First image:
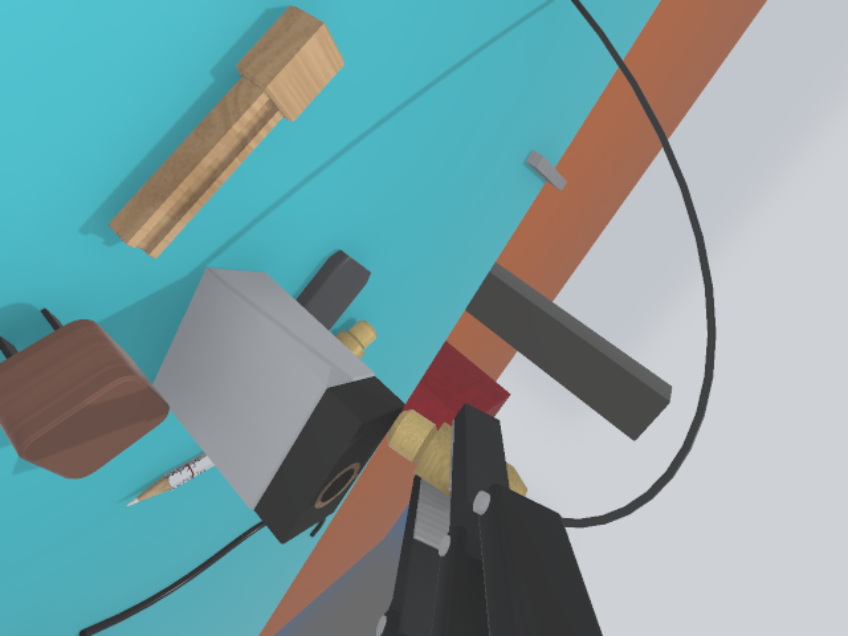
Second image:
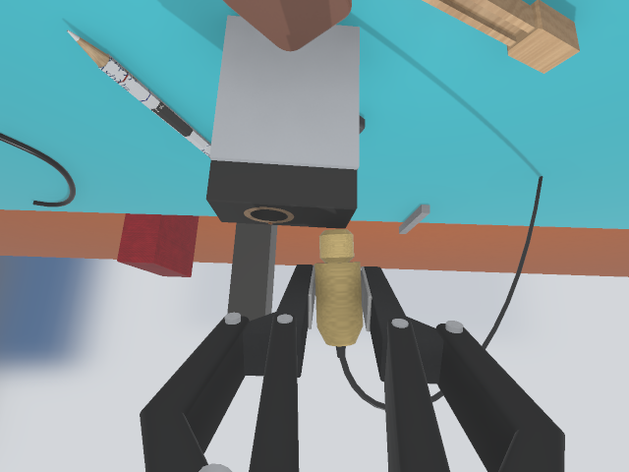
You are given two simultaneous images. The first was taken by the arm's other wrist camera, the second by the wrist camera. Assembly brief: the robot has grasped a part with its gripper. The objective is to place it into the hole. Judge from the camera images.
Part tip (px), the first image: (395, 424)
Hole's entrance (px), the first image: (338, 485)
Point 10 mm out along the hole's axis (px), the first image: (357, 506)
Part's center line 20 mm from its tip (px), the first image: (444, 457)
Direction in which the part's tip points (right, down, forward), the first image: [-0.84, -0.50, 0.21]
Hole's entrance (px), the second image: (269, 215)
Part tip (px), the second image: (335, 230)
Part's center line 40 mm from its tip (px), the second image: (339, 323)
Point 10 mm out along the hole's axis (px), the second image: (267, 239)
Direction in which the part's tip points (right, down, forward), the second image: [-0.04, -1.00, 0.07]
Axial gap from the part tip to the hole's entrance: 0.002 m
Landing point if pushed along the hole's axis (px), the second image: (336, 225)
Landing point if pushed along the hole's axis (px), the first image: (390, 419)
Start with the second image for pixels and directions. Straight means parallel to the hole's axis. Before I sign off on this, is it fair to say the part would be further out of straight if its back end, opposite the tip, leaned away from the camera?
Yes
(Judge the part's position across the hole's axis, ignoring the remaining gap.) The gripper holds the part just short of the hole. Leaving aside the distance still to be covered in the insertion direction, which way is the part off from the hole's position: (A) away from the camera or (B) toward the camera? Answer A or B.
A
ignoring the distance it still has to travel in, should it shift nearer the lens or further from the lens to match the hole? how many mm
nearer the lens, 9 mm
